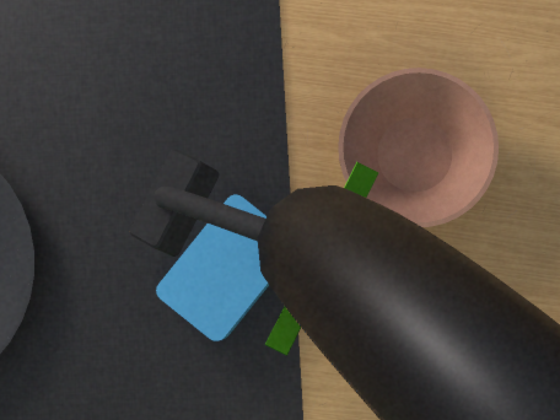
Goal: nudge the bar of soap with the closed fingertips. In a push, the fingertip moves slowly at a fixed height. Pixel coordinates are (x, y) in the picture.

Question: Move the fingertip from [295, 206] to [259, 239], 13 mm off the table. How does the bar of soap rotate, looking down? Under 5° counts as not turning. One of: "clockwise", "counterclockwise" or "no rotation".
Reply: no rotation
